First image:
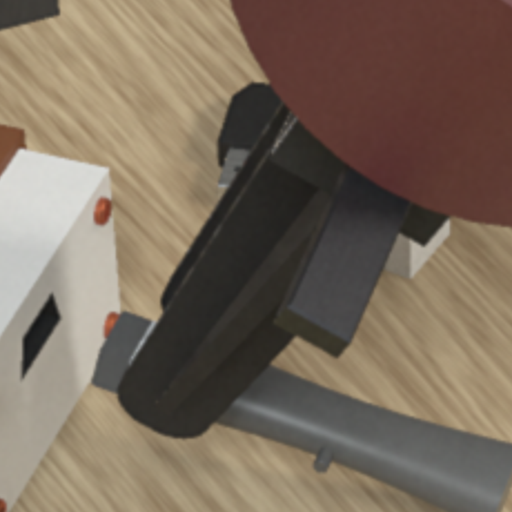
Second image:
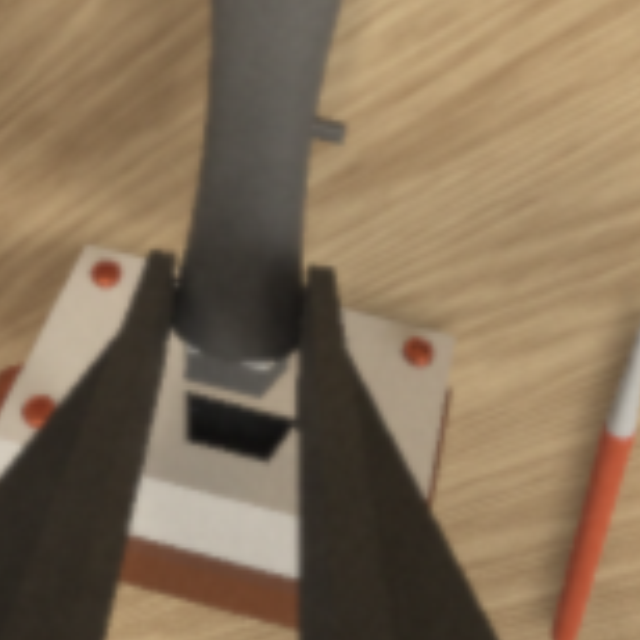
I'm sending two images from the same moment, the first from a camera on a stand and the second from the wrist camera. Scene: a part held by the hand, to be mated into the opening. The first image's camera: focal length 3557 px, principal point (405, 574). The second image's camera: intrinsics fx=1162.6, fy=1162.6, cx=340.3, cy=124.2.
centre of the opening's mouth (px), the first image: (39, 332)
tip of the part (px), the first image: (108, 343)
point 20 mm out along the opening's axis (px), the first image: (144, 357)
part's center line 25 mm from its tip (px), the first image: (240, 391)
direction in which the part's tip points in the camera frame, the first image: [-0.93, -0.35, 0.08]
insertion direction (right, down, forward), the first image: [-0.94, -0.23, 0.24]
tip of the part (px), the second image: (229, 374)
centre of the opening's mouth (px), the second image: (234, 428)
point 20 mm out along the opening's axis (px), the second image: (243, 347)
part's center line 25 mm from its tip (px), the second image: (246, 235)
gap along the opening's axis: 13 mm
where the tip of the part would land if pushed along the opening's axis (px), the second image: (224, 423)
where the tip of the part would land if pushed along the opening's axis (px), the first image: (43, 327)
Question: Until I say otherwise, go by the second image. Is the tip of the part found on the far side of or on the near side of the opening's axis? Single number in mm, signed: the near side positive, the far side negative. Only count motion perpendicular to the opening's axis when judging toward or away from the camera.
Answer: -1
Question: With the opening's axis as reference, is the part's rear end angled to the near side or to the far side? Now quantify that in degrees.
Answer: far side, 11°
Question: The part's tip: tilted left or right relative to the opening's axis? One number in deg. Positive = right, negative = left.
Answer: -1
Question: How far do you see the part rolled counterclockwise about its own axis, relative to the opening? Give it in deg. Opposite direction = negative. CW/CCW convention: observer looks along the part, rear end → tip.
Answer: -1
